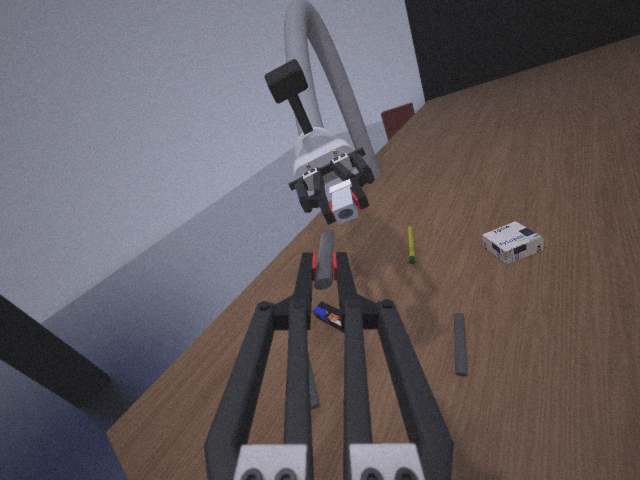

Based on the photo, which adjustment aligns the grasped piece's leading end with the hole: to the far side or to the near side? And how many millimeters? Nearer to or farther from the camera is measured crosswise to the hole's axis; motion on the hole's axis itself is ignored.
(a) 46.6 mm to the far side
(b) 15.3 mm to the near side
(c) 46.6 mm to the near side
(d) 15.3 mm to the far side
b

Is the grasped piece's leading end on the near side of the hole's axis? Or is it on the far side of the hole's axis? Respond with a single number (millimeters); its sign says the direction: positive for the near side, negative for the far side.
-15.3

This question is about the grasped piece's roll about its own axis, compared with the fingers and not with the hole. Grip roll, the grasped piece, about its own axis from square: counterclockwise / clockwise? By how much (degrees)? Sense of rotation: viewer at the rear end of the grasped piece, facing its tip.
22 deg counterclockwise

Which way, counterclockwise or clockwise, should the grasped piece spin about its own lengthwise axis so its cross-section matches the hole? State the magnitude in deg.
1 deg counterclockwise

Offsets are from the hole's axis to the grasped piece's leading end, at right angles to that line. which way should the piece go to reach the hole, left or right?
right

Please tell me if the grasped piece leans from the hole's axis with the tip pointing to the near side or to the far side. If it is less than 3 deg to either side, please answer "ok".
Far side

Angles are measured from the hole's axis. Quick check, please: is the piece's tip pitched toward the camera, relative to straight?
No

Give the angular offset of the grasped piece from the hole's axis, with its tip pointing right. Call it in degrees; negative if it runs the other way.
1
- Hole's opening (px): (345, 214)
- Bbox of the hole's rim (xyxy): [337, 208, 353, 219]
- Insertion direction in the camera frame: [0.03, -0.53, 0.85]
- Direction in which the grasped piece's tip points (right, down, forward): [0.06, -0.39, 0.92]
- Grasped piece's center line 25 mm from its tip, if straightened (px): (327, 253)
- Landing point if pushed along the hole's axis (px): (327, 233)
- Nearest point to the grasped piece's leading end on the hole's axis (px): (345, 215)
